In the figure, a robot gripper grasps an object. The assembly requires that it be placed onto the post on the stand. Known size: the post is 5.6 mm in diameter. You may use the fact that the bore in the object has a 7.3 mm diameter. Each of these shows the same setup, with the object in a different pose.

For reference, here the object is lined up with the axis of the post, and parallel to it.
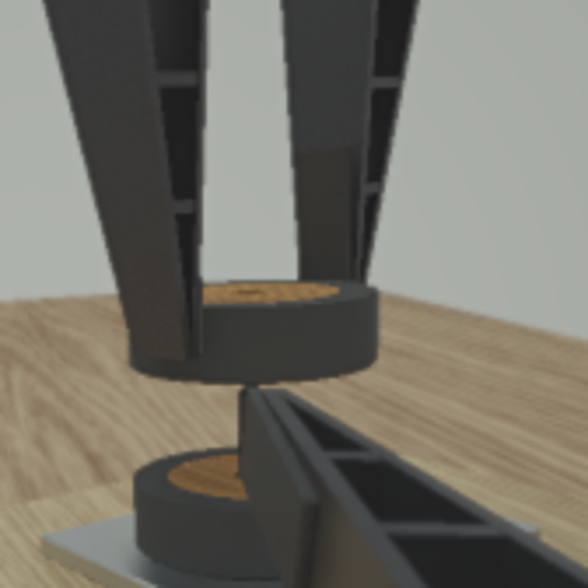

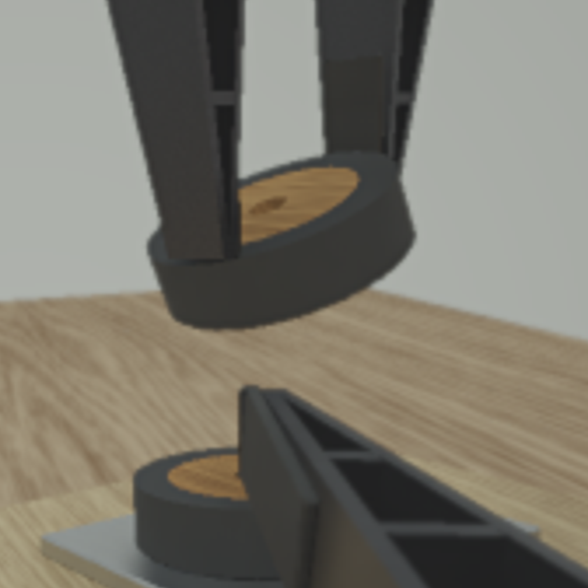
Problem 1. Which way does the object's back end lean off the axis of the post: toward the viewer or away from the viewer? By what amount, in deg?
toward, 16°
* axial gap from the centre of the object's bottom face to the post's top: 22 mm

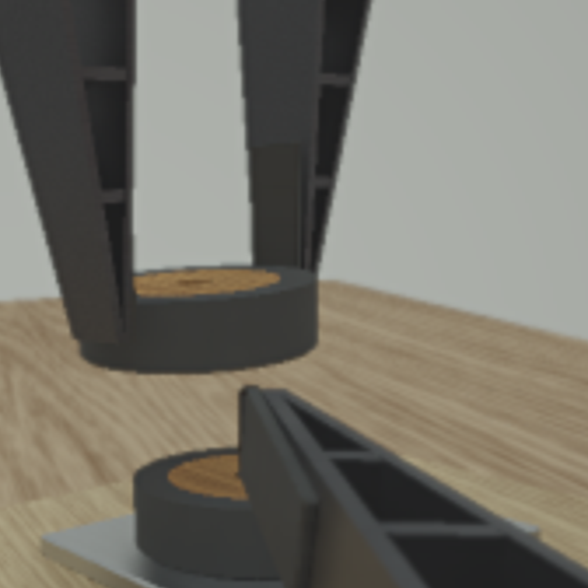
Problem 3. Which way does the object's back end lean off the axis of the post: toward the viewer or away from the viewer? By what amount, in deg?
toward, 2°
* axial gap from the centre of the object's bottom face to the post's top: 6 mm

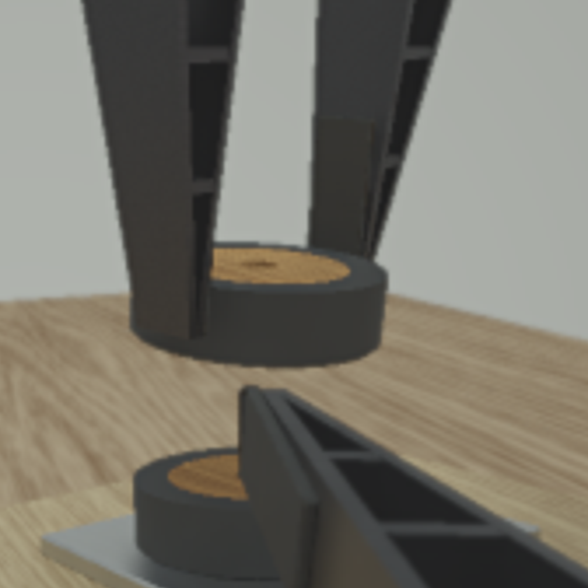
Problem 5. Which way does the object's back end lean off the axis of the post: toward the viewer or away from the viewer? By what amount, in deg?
toward, 6°
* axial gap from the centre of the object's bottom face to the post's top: 10 mm
